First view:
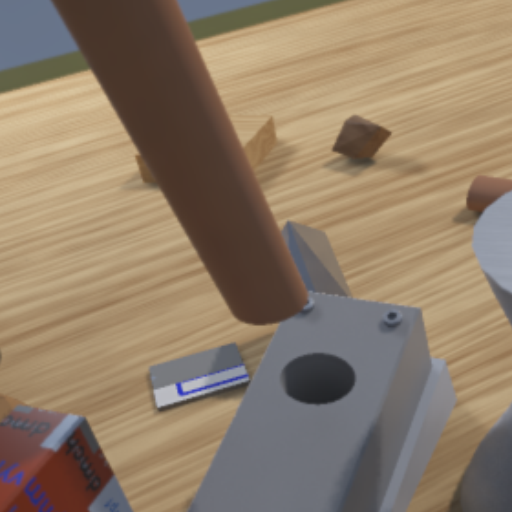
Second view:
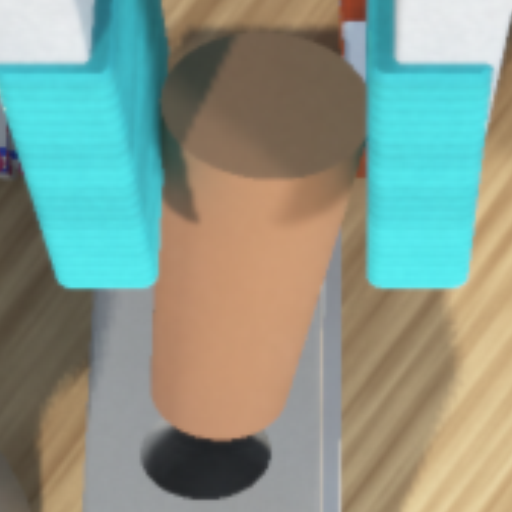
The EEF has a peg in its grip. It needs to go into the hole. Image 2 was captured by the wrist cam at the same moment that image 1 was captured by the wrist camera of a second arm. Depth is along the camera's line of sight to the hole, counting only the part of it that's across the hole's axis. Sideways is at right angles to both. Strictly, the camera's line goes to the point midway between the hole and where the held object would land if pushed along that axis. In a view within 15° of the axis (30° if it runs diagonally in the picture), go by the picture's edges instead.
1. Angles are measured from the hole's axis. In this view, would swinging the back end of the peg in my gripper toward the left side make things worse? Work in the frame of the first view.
Yes
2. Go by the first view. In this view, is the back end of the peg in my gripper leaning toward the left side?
Yes
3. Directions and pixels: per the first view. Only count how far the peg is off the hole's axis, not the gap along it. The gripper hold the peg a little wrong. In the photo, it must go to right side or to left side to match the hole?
Right side
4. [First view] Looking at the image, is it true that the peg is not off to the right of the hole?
Yes
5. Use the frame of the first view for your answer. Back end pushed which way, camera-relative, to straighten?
Toward the camera.
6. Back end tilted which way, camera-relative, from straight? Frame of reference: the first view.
Away from the camera.
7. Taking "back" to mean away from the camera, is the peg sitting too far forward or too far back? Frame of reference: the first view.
too far back
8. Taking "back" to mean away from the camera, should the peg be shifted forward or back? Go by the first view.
forward
